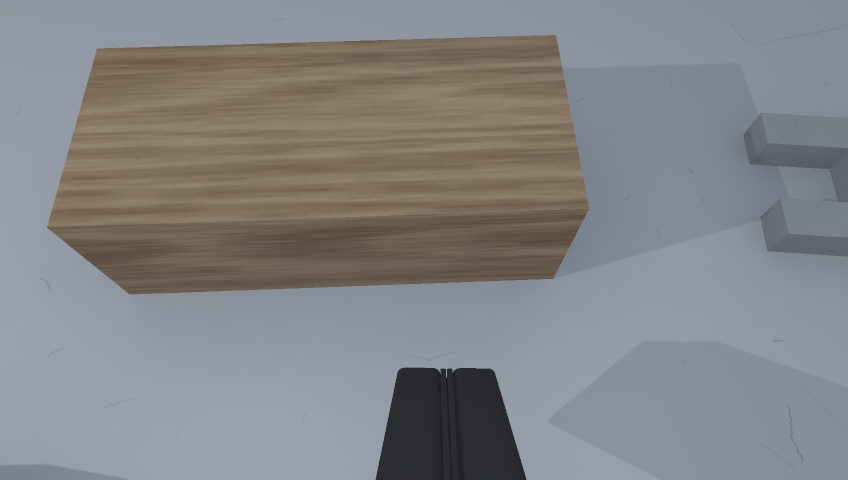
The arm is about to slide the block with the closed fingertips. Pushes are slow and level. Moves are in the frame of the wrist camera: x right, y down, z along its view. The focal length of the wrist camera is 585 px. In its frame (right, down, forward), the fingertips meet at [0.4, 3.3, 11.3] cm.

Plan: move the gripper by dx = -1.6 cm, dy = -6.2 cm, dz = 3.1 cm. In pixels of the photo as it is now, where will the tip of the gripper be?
[375, 122]

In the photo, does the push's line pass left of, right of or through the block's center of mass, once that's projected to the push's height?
Right of it

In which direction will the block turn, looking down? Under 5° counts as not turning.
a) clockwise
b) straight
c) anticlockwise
c

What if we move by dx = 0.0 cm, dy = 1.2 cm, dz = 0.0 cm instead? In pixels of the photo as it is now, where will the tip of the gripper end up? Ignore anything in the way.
[445, 470]

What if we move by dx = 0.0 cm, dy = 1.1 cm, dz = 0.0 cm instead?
[445, 464]
